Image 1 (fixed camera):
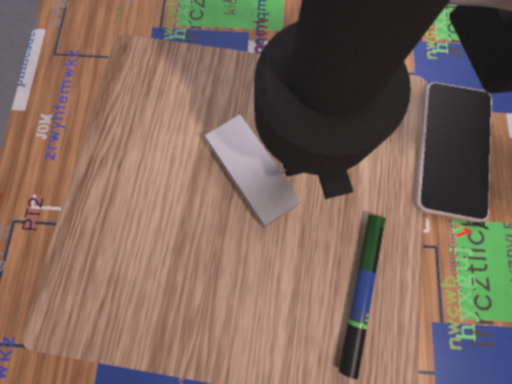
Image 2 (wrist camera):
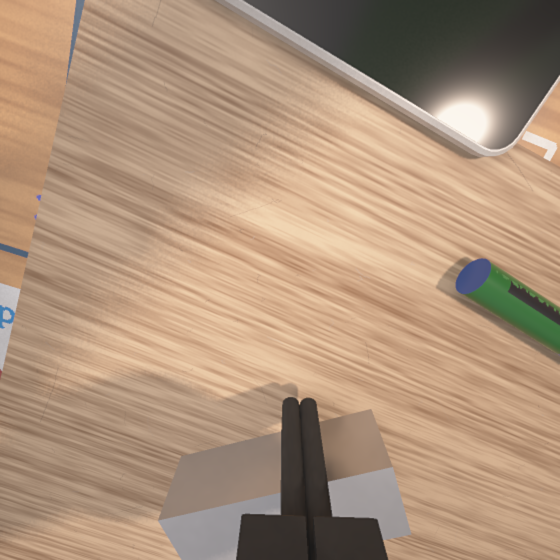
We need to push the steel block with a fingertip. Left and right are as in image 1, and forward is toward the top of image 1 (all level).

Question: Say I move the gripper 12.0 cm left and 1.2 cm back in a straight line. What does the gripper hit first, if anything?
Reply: The steel block
